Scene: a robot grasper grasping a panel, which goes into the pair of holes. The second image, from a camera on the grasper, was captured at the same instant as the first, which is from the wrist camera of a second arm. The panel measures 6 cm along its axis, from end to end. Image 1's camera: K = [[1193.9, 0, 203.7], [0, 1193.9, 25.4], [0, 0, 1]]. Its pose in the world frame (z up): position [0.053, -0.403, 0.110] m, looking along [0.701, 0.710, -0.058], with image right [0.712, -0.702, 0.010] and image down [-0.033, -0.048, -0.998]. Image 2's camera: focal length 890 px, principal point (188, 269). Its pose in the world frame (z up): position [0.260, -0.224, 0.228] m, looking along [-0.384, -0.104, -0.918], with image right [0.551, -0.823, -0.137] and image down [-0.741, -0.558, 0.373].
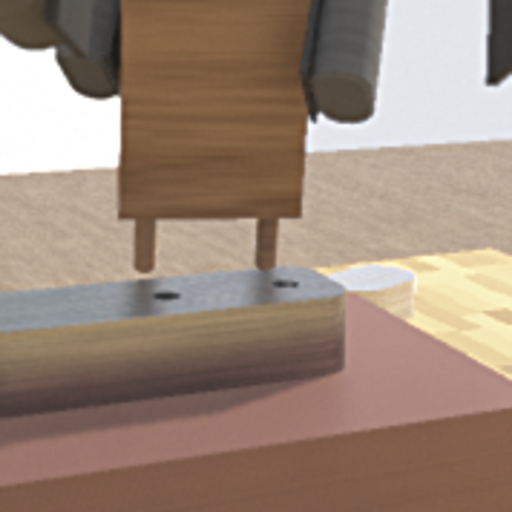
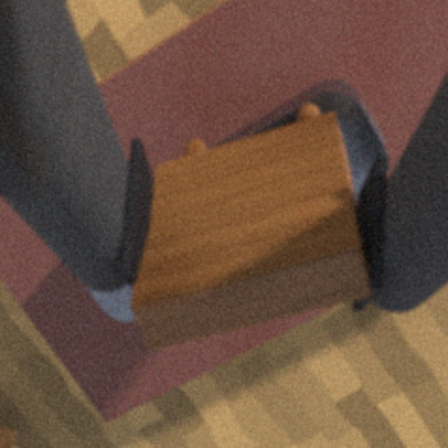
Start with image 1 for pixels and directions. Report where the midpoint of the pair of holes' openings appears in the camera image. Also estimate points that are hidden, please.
(227, 289)
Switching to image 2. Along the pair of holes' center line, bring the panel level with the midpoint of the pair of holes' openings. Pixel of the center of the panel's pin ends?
(251, 129)
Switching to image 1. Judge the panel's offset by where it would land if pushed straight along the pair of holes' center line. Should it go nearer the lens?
Yes
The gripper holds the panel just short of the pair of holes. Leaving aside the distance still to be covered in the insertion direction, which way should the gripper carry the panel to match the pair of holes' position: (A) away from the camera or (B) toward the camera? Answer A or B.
B
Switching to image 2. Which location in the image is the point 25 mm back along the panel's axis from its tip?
(250, 188)
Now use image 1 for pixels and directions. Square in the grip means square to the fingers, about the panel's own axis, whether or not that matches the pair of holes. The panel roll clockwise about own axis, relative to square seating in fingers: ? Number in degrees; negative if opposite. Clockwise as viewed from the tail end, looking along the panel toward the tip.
-21
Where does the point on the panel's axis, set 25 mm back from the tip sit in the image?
(210, 150)
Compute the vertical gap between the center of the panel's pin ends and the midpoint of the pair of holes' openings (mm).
1 mm
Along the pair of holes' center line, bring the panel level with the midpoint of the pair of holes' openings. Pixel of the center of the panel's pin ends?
(204, 271)
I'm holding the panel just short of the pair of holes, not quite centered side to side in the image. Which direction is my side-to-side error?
Leftward.
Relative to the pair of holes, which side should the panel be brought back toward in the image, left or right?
Right
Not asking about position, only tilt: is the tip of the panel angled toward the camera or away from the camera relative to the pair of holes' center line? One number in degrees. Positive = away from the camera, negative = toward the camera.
+12
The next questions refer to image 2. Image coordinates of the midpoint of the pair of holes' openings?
(281, 185)
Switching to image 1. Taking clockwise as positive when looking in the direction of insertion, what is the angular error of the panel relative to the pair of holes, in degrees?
14°
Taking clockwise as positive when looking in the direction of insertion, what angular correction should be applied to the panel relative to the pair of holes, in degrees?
-14°
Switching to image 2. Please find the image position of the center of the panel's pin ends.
(251, 130)
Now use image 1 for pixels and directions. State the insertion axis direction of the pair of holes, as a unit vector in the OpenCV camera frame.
[-0.01, 1.00, 0.06]
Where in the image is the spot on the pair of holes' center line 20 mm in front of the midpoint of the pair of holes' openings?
(228, 184)
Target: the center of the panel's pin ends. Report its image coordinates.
(204, 268)
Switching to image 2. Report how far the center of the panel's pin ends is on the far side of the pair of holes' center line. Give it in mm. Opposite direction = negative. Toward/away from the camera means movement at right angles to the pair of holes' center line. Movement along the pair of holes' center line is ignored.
-10
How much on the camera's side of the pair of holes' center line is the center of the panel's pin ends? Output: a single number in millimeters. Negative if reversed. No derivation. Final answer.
+10
